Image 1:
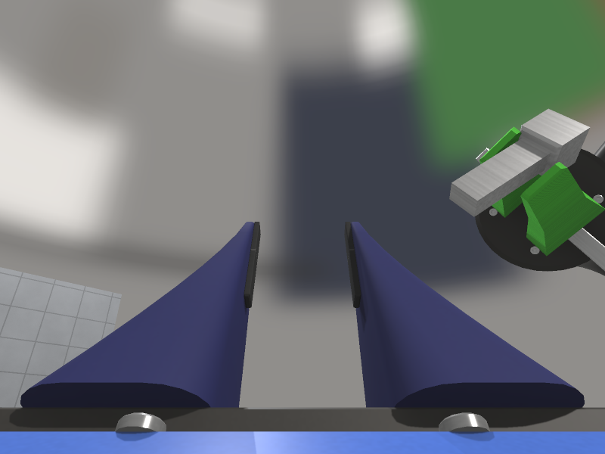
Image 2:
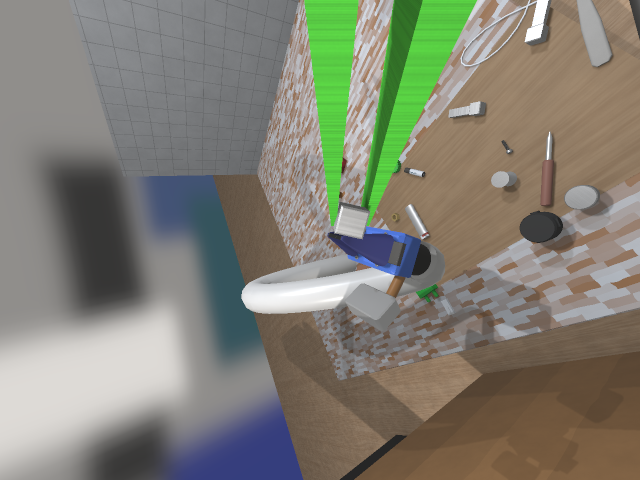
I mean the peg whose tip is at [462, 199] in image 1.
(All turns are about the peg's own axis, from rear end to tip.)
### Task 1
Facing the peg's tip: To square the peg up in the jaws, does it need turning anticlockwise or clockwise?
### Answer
clockwise
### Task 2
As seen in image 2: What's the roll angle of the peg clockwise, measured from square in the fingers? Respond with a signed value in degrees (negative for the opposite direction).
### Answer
13
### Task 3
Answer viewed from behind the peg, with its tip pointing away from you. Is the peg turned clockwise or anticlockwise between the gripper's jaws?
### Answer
clockwise
